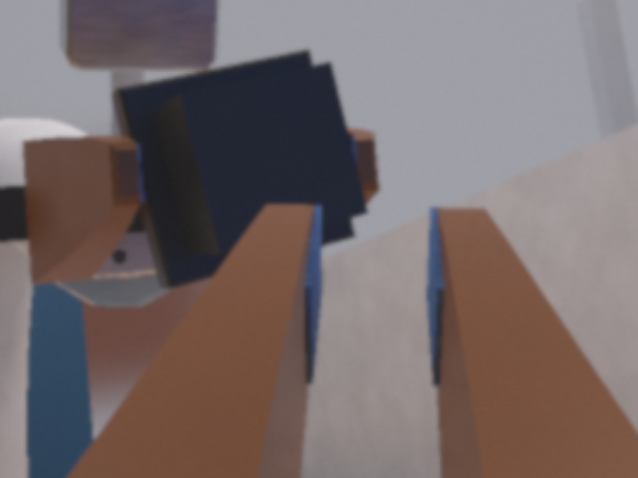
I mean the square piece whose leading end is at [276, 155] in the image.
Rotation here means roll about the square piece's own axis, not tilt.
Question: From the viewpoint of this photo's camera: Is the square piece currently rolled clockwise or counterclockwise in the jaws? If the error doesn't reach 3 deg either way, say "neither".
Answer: Counterclockwise

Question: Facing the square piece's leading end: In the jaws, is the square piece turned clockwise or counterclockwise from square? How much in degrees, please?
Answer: 10.6 deg counterclockwise

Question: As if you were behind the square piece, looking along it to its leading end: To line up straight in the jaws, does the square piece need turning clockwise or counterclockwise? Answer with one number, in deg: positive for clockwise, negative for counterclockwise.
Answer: -10.6

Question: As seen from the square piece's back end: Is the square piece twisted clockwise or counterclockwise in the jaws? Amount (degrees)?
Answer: 10.6 deg clockwise
